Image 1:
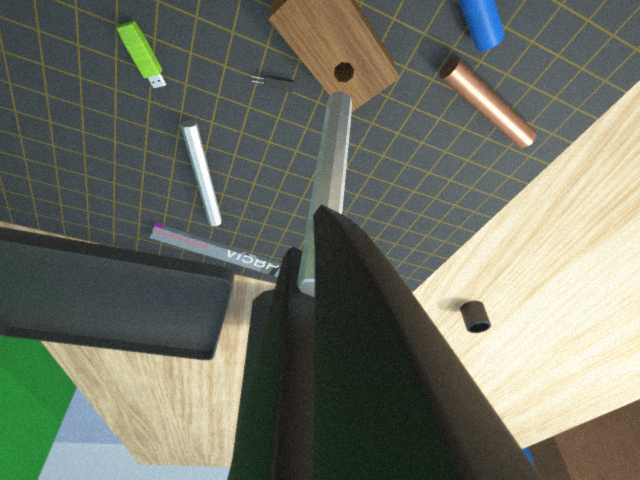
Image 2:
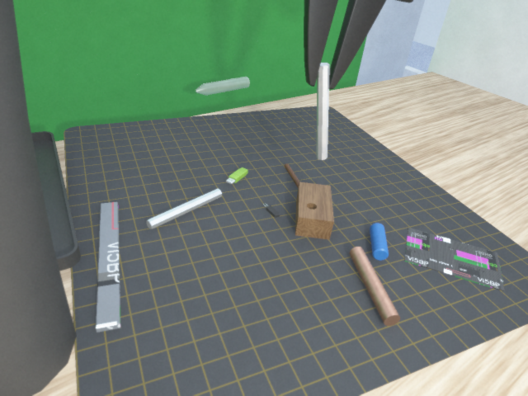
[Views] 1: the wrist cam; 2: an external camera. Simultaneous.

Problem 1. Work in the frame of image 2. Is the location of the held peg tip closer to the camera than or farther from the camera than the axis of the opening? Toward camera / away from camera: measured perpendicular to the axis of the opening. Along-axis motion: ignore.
farther
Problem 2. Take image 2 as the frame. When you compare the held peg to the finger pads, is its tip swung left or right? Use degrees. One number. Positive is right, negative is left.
17
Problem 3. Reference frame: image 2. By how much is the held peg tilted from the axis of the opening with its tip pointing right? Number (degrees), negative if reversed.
9
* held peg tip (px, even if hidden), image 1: (340, 101)
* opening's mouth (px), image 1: (343, 72)
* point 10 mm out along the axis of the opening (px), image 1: (345, 81)
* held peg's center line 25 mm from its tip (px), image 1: (334, 141)
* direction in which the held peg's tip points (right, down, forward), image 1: [0.12, -0.80, 0.59]
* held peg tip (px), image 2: (321, 157)
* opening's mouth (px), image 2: (311, 206)
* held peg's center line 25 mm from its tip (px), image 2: (322, 133)
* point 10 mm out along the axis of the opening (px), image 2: (313, 197)
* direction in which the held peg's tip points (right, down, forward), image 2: [0.07, 0.82, 0.56]
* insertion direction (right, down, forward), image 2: [-0.09, 0.82, 0.57]
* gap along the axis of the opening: 48.6 mm
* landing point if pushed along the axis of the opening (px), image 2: (313, 200)
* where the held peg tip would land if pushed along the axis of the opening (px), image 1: (334, 53)
